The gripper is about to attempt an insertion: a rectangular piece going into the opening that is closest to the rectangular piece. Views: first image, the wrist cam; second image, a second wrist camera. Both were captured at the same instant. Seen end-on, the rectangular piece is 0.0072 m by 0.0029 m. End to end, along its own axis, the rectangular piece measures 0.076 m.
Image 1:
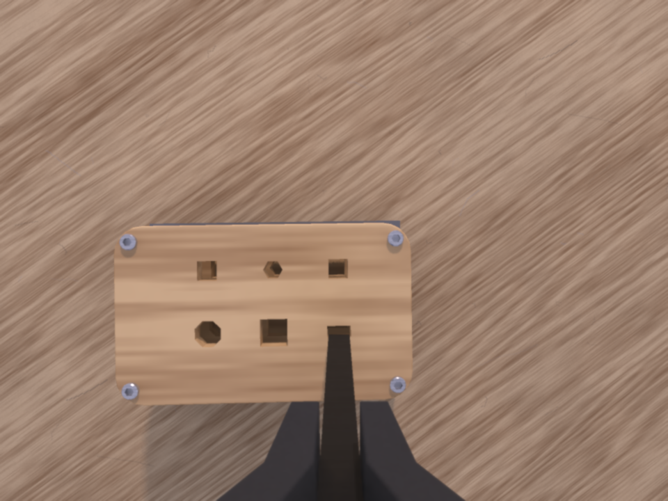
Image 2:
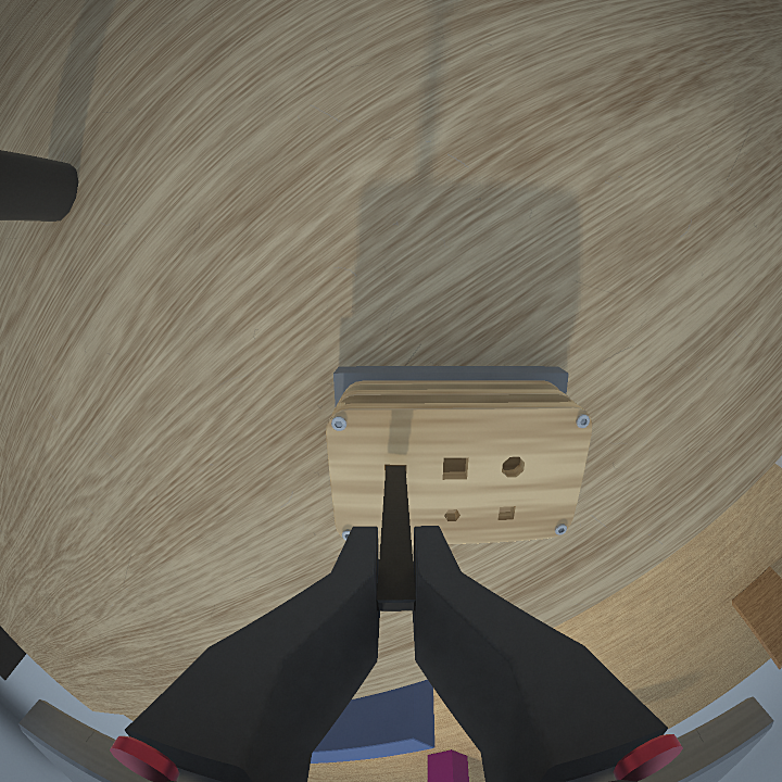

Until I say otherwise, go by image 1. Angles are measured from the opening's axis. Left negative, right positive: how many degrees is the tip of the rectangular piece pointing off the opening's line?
2°
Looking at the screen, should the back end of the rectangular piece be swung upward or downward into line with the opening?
upward
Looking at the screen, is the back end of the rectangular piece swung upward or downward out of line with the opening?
downward
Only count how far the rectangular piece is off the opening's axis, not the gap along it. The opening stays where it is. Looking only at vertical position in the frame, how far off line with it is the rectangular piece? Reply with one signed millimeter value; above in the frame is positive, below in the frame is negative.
-1.6 mm
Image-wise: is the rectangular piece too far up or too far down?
Too far down
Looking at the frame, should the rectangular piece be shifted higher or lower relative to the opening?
Higher
